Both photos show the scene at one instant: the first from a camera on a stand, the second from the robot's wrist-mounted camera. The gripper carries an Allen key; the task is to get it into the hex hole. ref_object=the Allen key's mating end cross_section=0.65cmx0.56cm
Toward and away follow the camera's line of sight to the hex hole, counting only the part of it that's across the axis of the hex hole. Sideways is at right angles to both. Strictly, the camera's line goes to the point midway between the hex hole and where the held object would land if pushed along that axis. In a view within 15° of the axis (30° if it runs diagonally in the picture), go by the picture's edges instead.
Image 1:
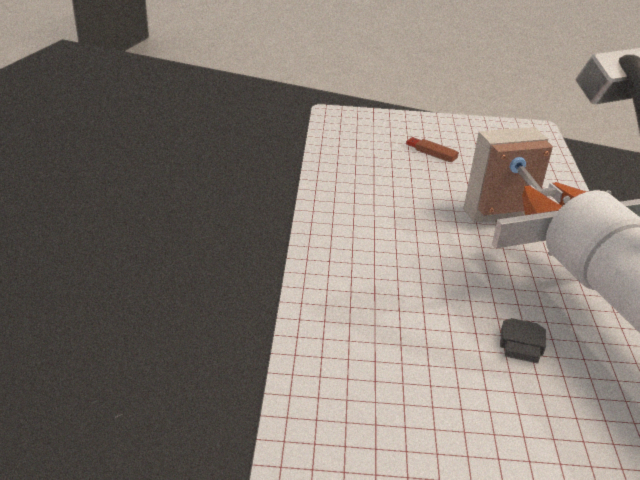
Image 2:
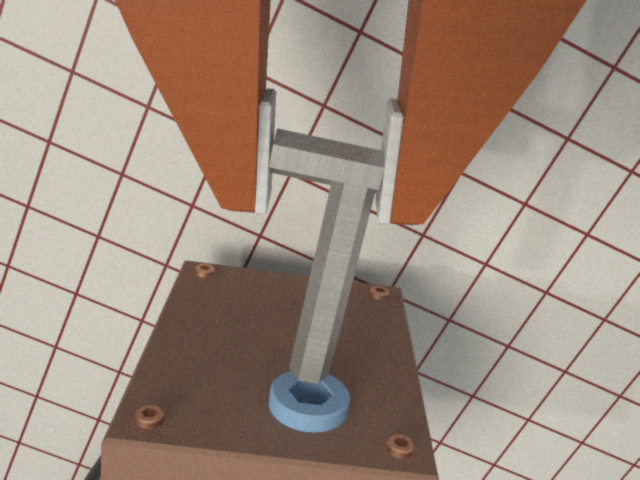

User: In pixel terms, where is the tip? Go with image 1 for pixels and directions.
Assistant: [520, 169]
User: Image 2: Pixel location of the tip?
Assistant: [308, 374]
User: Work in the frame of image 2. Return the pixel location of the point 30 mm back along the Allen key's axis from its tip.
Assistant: [350, 201]
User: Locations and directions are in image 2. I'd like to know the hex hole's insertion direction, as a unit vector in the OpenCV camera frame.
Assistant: [-0.14, 0.90, 0.41]
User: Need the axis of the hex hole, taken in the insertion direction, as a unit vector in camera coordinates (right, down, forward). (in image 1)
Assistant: [-0.25, -0.57, 0.78]
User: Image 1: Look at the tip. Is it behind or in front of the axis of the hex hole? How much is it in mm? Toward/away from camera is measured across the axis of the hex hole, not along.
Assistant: Behind, 1.6 mm
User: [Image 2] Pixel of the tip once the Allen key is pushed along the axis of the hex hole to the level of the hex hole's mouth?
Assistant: [306, 385]
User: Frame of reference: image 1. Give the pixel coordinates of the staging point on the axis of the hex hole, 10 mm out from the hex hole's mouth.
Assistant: [524, 172]
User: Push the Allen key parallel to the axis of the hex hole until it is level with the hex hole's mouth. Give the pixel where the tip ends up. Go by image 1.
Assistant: [519, 167]
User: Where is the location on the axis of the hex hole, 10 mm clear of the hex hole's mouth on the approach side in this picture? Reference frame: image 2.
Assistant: [319, 338]
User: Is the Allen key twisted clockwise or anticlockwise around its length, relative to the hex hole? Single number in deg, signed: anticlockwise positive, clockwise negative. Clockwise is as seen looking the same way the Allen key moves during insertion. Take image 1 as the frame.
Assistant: 0
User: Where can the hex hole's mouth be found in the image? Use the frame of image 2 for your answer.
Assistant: [310, 391]
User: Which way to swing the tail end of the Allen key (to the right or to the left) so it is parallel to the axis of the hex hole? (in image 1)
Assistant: Right
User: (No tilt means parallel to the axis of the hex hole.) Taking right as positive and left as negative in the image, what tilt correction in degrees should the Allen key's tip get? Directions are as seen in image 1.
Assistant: -4°
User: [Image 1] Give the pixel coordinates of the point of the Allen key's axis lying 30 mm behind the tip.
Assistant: [536, 189]
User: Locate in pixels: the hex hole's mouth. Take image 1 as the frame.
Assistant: [518, 166]
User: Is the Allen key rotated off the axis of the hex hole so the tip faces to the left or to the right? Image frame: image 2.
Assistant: Left
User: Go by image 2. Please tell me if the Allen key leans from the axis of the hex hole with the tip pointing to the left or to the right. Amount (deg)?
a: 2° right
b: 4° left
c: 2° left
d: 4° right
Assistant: b
